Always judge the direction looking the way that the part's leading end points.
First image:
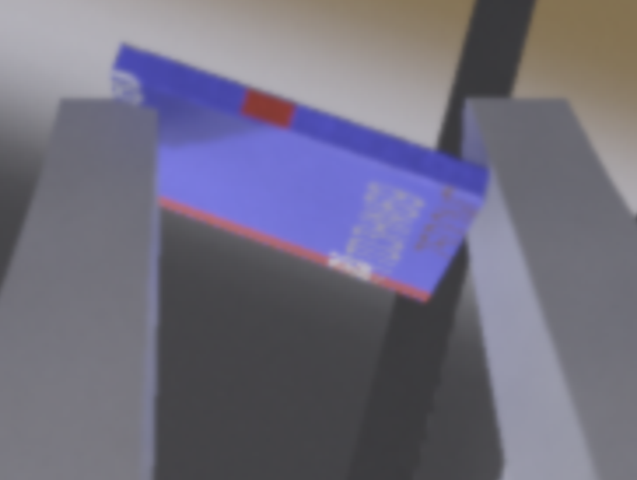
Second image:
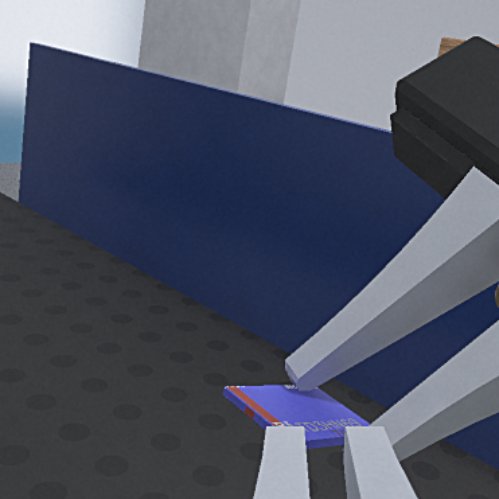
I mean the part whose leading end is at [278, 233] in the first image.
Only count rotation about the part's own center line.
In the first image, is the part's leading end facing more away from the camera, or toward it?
away
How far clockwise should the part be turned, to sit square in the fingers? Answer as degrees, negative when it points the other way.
-19
